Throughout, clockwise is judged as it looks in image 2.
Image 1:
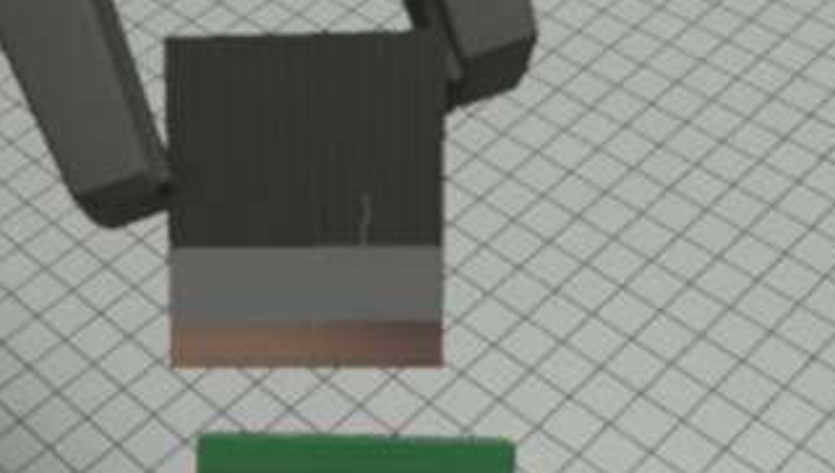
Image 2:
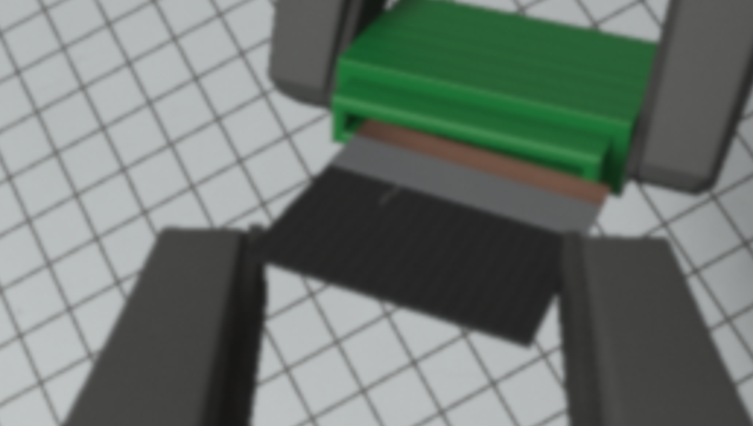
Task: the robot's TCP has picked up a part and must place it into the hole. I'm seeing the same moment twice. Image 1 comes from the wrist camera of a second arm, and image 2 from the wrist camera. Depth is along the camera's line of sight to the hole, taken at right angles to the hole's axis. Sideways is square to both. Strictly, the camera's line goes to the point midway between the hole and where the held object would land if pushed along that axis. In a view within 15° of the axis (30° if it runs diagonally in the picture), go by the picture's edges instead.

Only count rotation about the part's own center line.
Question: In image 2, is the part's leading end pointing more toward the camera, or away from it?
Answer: away
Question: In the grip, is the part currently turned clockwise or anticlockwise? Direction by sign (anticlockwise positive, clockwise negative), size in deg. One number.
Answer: -8
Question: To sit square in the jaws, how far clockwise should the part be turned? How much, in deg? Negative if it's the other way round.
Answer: -8
